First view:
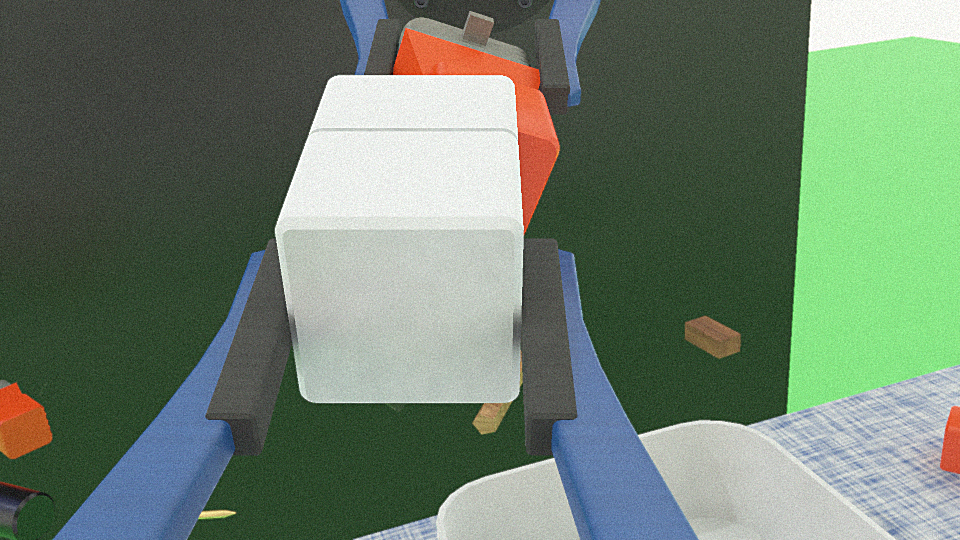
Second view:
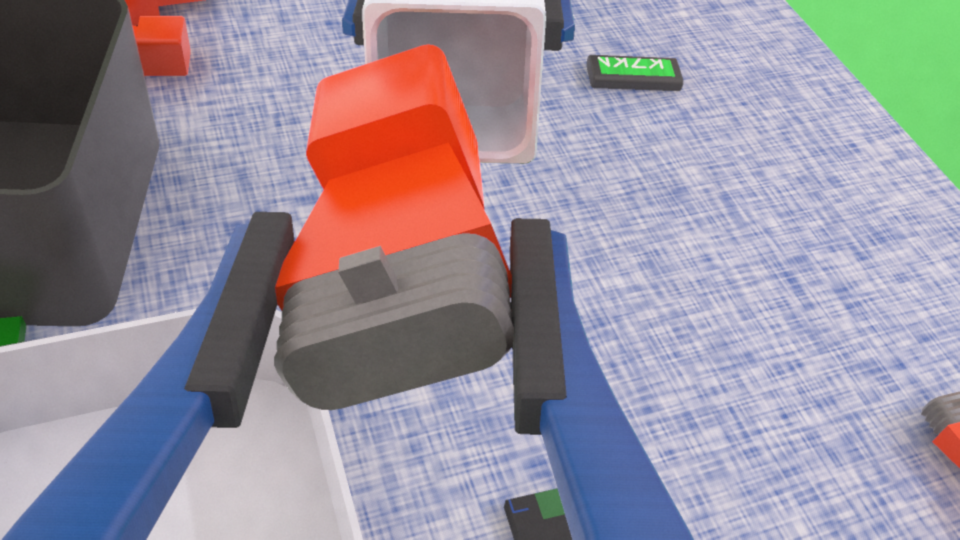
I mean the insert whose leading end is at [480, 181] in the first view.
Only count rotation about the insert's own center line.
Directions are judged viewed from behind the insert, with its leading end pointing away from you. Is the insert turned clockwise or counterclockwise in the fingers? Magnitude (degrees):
Counterclockwise, 19 deg

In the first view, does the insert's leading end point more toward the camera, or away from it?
Toward

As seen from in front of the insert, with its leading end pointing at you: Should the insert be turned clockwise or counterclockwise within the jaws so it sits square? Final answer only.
Counterclockwise

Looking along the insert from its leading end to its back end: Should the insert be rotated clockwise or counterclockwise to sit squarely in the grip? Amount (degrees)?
Counterclockwise, 19 deg
